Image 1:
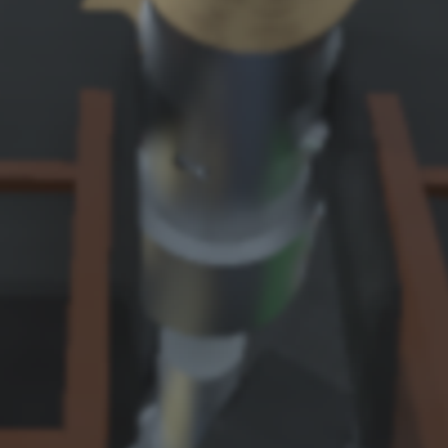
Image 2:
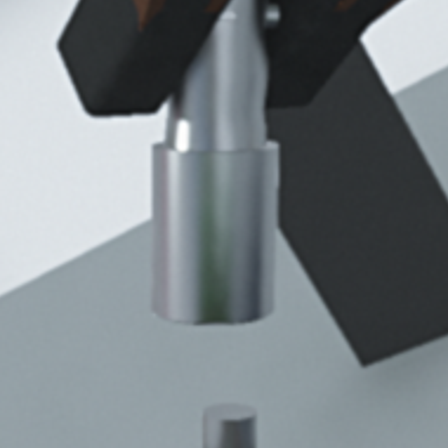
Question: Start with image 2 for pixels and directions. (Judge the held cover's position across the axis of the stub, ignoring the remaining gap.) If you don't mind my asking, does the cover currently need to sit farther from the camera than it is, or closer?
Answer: closer

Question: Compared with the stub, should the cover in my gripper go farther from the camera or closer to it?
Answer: It should go closer to the camera.

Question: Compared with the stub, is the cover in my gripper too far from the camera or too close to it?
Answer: It's too far from the camera.

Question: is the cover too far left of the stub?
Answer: yes
